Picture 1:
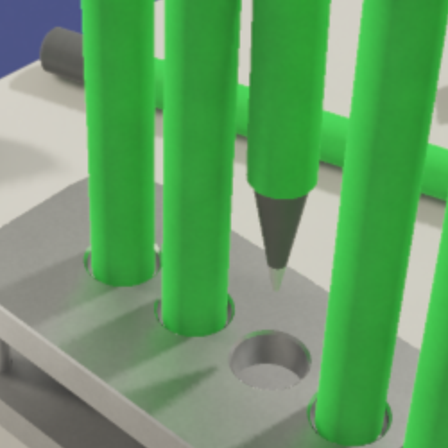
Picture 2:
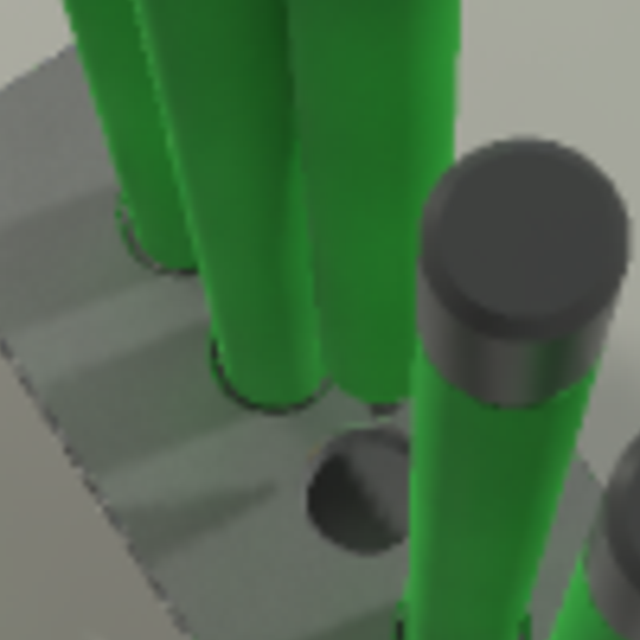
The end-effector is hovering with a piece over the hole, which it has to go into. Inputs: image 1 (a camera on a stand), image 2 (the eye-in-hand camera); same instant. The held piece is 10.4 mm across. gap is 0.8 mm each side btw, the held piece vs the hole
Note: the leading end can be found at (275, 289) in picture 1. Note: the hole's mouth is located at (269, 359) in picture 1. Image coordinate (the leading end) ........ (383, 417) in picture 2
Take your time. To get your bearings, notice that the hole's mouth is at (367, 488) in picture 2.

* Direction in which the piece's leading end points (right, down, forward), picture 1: [-0.07, 0.75, 0.66]
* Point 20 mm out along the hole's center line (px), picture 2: (365, 441)
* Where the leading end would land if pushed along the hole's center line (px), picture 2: (383, 444)
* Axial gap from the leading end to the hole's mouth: 0.0109 m
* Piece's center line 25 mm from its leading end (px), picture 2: (381, 331)

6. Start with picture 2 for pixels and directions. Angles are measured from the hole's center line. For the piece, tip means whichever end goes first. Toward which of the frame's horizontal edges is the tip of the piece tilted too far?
Toward the bottom edge

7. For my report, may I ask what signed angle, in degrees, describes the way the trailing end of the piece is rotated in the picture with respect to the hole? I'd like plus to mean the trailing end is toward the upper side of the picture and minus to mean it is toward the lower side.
+3°

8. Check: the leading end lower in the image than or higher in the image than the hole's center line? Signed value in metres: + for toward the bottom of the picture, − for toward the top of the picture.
-0.0043
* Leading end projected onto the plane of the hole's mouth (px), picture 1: (271, 338)
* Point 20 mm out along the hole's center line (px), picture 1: (277, 266)
